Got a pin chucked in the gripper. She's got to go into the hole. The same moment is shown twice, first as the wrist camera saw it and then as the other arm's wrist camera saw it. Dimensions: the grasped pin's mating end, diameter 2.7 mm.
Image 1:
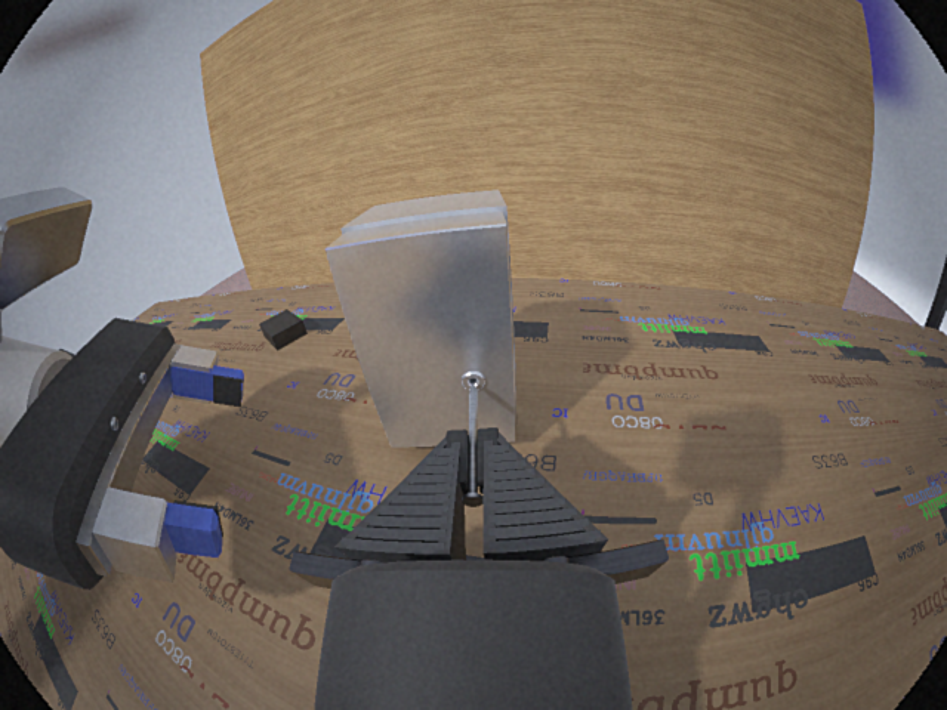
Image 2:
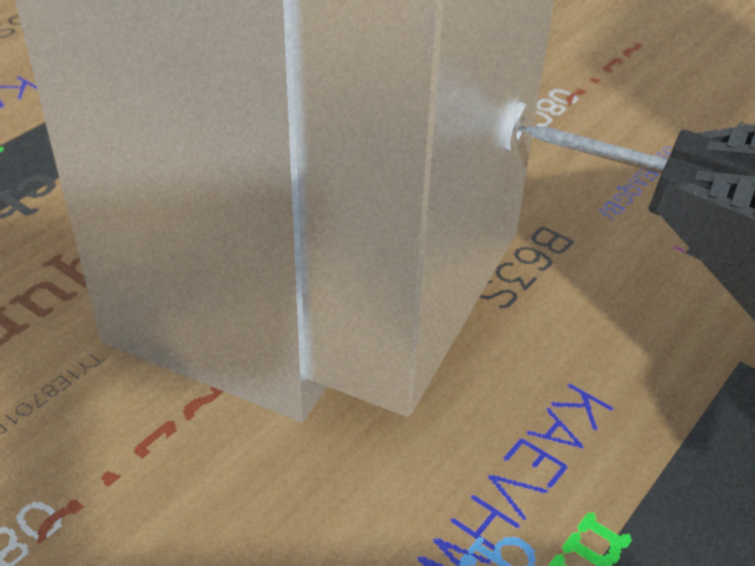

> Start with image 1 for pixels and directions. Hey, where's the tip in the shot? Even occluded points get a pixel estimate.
(473, 382)

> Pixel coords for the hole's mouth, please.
(473, 382)

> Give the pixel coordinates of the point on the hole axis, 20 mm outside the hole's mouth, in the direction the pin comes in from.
(472, 421)

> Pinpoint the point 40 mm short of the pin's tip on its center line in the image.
(473, 471)

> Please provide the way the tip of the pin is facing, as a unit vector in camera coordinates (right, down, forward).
[0.00, -0.57, 0.82]

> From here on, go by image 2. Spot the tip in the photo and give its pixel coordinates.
(521, 127)

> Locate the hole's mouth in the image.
(520, 128)

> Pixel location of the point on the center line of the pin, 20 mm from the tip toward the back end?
(631, 157)

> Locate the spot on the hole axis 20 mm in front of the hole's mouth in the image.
(630, 158)

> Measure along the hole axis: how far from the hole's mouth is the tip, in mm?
0 mm

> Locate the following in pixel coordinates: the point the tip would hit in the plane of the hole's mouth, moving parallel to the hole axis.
(520, 127)

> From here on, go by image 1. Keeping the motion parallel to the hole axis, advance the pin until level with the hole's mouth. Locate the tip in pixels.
(473, 382)

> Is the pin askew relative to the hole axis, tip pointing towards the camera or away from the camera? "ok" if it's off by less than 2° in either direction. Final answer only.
ok

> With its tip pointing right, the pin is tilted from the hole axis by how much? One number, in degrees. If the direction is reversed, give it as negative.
-0.4

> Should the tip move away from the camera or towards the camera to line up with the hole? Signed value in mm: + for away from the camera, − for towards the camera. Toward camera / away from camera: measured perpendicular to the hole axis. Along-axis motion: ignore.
0

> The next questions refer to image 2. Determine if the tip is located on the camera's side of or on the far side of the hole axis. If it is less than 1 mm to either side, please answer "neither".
neither
